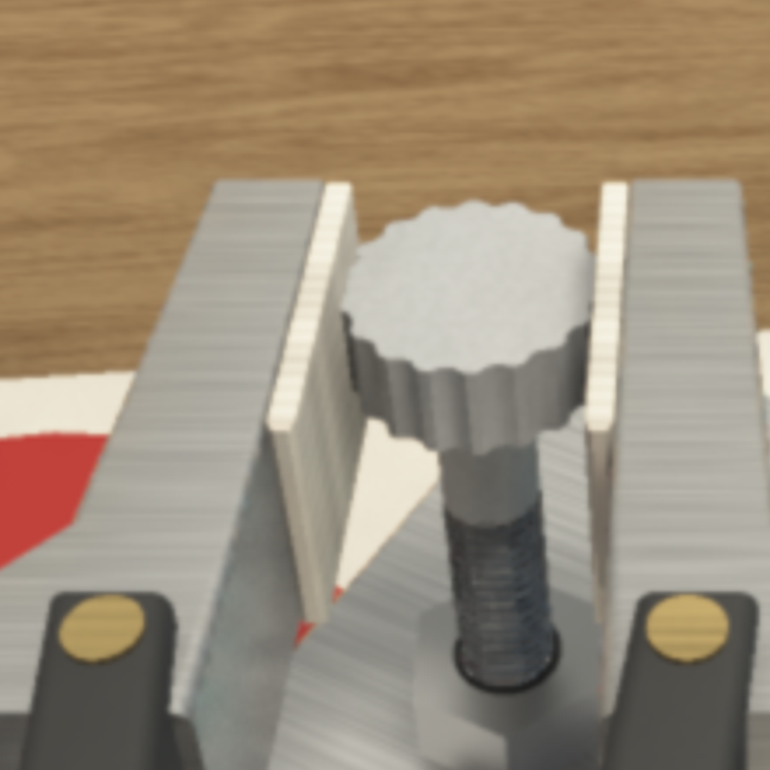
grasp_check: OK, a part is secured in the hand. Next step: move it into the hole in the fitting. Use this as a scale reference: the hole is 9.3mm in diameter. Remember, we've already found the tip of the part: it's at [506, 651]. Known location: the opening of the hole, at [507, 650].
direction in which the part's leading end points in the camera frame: [0.00, 0.81, 0.59]
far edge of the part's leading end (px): [503, 616]
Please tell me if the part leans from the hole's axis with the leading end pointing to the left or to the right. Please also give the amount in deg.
0 degrees
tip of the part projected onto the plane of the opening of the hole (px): [507, 659]
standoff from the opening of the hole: 1.1 mm
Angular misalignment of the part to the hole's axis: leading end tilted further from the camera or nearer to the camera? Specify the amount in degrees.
0 degrees
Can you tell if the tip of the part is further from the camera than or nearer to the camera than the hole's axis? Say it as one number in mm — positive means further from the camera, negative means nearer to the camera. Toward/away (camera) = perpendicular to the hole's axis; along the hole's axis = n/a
-1.0
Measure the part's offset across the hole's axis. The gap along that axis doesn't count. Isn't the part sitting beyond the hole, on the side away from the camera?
No
